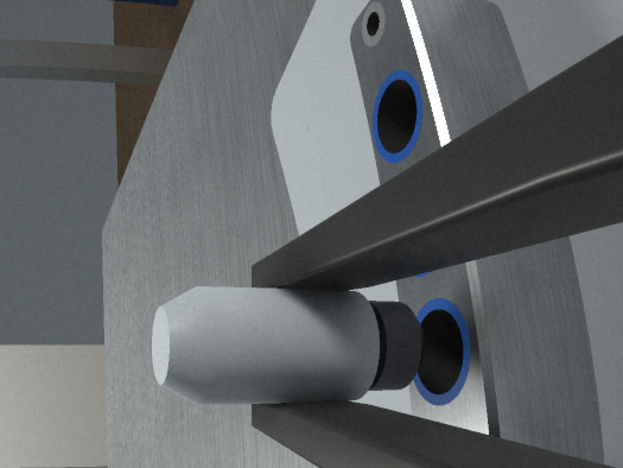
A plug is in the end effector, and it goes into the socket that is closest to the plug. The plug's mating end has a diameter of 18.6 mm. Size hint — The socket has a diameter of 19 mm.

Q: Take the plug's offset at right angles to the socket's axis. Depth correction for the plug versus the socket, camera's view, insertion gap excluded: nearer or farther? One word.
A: farther
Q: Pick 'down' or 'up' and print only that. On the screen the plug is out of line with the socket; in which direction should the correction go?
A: down
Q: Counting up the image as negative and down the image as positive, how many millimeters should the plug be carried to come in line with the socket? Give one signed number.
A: +1.3 mm
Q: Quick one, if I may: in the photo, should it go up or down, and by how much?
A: Down, 1.3 mm
